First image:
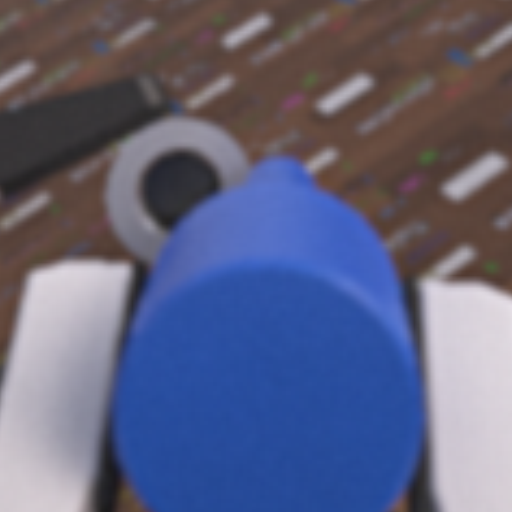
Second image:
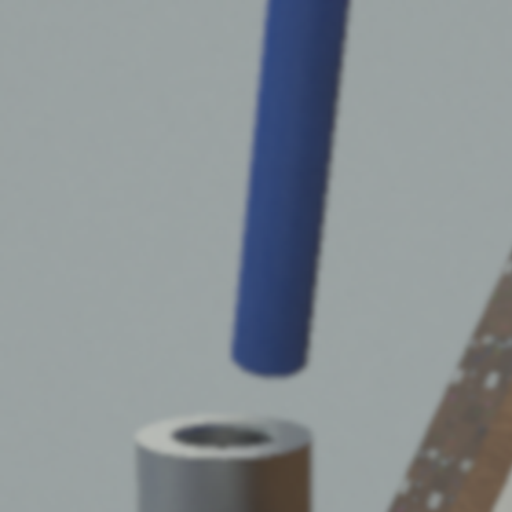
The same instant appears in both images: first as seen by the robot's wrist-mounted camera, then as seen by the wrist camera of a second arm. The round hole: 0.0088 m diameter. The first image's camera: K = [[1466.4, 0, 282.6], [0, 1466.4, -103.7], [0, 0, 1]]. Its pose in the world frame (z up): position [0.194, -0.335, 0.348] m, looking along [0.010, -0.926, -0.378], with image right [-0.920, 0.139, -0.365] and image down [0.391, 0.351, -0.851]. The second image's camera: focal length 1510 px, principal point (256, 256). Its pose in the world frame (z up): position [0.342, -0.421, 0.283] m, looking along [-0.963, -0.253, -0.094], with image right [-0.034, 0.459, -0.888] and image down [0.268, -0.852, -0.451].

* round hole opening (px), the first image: (181, 193)
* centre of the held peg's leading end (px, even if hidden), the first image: (279, 191)
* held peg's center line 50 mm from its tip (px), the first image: (271, 345)
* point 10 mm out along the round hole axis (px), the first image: (182, 199)
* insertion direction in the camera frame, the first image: [-0.08, 0.14, 0.99]
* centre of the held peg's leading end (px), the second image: (268, 367)
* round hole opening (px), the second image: (224, 435)
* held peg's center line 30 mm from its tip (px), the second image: (302, 52)
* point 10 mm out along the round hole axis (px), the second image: (224, 323)
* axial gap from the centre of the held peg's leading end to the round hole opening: 4 mm
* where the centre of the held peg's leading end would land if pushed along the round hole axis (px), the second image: (268, 410)
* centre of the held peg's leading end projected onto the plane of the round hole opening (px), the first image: (276, 189)

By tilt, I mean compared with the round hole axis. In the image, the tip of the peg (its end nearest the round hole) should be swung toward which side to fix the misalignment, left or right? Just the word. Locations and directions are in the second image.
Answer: right

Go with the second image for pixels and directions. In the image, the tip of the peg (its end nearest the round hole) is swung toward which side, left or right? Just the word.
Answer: left

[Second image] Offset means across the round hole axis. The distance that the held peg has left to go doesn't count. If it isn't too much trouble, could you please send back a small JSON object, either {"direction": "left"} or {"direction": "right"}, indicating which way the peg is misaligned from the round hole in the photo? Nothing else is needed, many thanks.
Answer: {"direction": "right"}

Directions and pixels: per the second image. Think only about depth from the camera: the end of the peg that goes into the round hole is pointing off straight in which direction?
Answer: Away from the camera

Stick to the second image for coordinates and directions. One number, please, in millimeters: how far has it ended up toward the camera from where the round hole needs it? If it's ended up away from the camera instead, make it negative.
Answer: -9 mm

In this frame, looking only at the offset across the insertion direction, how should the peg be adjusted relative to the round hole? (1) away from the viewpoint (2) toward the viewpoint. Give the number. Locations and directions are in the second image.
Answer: 2

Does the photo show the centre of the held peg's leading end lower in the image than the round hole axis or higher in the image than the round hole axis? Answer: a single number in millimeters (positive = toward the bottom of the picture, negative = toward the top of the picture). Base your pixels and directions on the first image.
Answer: 0

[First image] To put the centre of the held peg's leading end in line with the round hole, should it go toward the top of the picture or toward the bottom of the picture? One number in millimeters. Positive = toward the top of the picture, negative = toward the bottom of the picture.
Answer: 0

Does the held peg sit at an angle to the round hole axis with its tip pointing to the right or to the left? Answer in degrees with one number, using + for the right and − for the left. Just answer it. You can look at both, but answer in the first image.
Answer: 5

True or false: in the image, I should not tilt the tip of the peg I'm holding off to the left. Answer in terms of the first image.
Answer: False

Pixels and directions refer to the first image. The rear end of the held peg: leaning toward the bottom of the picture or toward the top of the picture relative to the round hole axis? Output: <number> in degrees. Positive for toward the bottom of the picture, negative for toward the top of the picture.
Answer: 9
